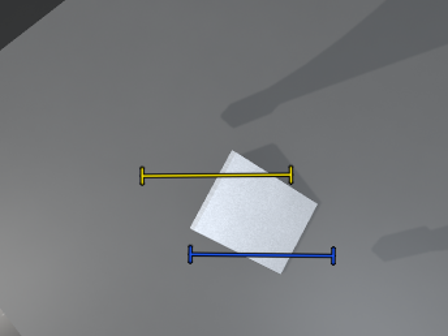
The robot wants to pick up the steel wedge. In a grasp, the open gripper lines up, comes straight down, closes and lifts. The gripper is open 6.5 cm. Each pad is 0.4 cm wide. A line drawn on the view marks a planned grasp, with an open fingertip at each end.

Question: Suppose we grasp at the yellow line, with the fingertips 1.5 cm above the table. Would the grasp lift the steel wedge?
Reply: No.
